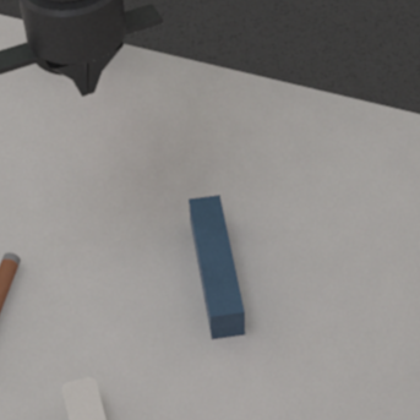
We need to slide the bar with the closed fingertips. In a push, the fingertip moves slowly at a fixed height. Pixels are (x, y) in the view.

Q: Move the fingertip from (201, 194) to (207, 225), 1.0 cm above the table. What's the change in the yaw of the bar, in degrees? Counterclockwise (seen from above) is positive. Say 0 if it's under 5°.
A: 0
